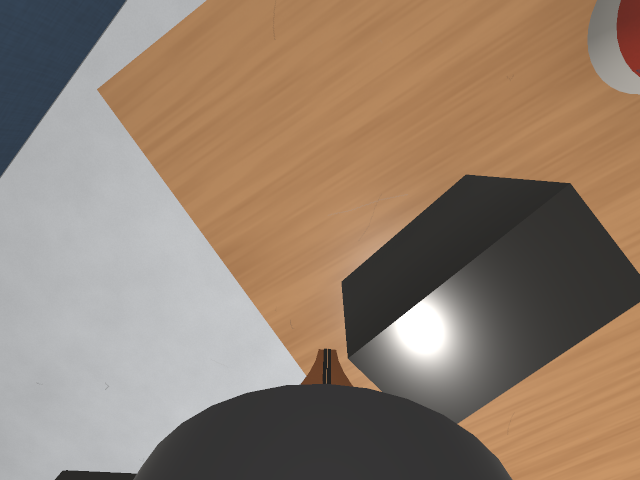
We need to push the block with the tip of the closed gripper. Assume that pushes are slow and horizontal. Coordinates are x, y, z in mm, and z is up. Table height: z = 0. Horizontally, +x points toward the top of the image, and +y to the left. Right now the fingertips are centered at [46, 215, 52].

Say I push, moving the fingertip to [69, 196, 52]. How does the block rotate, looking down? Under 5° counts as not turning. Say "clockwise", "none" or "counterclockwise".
clockwise

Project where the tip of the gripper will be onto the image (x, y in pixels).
[374, 307]

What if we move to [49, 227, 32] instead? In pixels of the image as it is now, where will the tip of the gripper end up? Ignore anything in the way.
[303, 326]

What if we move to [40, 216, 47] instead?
[324, 361]
